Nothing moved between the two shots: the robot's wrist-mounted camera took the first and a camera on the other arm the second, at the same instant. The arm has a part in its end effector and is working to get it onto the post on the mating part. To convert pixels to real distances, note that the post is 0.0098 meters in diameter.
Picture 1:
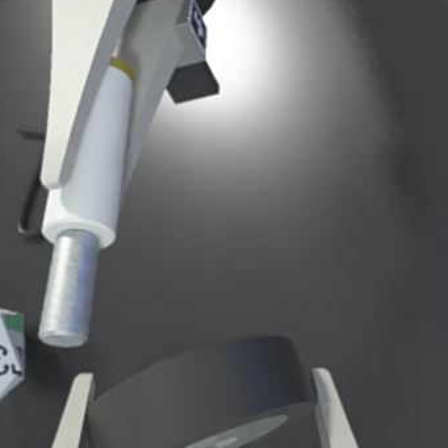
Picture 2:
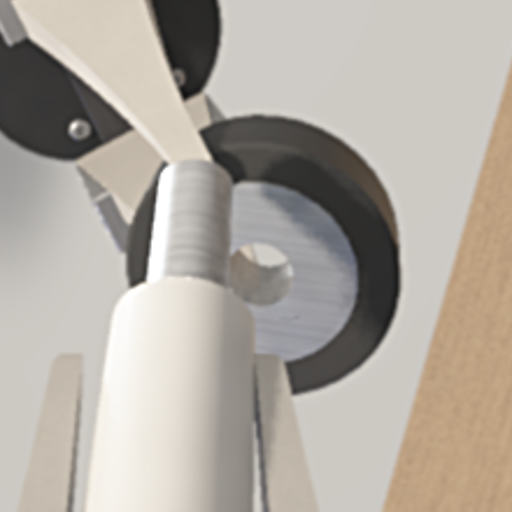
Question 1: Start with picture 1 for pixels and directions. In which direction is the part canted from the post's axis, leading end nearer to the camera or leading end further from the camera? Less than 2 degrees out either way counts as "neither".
further
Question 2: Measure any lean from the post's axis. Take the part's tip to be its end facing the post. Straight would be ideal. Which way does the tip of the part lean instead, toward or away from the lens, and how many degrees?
Away from the lens, 3.2°
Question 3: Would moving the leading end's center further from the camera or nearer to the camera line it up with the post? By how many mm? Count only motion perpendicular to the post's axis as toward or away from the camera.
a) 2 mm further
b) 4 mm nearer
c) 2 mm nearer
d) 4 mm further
d
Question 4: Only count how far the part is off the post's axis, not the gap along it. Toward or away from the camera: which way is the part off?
Toward the camera
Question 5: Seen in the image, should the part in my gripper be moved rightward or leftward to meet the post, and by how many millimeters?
Leftward, 26 mm
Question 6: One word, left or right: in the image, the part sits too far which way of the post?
right
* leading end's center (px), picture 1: [191, 380]
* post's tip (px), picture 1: [62, 341]
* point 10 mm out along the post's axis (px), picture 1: [54, 394]
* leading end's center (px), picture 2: [259, 274]
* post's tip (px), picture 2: [197, 183]
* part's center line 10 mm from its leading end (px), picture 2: [266, 244]
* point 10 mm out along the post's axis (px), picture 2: [201, 134]
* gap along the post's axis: 7 mm
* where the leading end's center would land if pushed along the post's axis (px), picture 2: [259, 312]
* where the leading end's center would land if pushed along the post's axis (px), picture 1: [192, 342]
